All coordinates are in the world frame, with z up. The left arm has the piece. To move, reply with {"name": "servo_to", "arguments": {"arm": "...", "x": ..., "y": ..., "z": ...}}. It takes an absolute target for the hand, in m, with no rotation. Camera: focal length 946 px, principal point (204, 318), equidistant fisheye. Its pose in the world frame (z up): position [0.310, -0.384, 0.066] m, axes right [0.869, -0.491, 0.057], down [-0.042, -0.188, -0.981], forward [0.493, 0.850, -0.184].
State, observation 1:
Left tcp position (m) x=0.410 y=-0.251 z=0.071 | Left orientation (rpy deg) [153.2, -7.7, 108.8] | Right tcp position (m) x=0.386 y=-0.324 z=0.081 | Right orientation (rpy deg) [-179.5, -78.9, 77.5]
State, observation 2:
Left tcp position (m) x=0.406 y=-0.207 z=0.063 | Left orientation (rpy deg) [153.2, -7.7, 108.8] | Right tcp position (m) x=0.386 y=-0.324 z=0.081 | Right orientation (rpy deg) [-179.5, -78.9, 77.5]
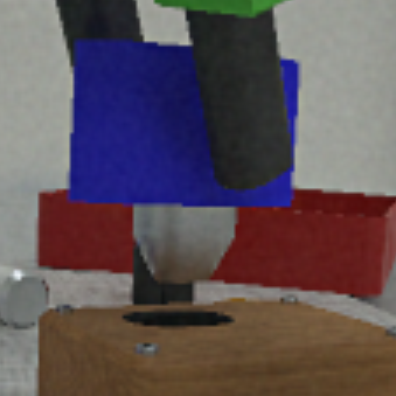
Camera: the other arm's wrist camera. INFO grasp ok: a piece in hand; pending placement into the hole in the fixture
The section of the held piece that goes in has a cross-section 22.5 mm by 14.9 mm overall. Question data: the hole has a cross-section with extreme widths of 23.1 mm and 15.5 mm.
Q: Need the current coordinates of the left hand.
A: x=0.406 y=-0.207 z=0.063
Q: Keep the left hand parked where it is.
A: {"name": "servo_to", "arguments": {"arm": "left", "x": 0.406, "y": -0.207, "z": 0.063}}
